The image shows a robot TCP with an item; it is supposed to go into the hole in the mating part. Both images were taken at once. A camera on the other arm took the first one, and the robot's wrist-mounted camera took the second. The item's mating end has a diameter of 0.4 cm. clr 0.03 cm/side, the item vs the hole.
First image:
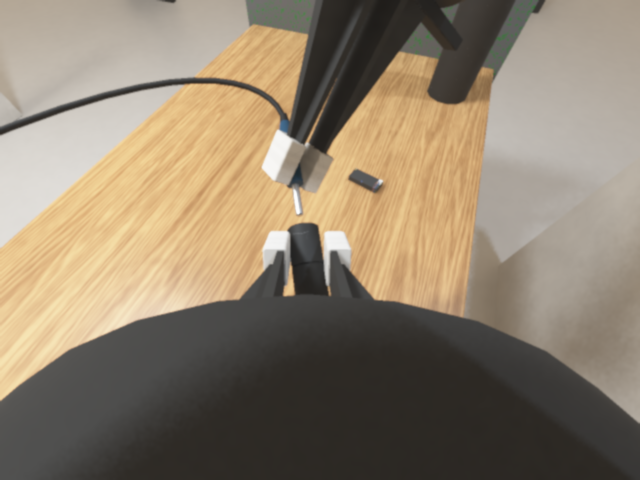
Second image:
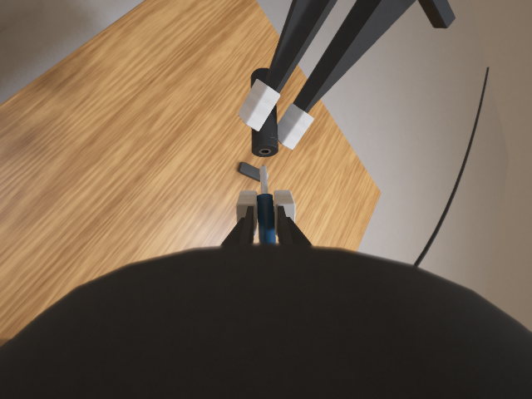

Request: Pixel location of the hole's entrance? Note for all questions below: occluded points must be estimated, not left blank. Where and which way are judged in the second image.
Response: (264, 151)
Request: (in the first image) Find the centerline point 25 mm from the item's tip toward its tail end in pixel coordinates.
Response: (293, 172)
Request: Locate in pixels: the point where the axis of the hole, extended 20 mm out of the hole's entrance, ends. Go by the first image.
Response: (297, 192)
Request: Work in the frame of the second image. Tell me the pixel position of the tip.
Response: (262, 166)
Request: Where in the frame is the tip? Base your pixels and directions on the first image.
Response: (300, 215)
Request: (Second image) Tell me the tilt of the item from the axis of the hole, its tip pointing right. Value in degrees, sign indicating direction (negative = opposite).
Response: -2
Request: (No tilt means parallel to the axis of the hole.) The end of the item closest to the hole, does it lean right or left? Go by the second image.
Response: It leans left.
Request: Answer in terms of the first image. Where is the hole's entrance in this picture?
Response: (302, 228)
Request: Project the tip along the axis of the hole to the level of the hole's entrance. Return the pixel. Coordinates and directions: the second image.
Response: (262, 153)
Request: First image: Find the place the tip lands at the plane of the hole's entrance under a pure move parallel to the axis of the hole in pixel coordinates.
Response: (302, 230)
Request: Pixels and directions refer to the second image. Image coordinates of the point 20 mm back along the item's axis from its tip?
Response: (264, 199)
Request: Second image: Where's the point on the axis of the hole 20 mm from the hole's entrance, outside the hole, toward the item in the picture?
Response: (265, 184)
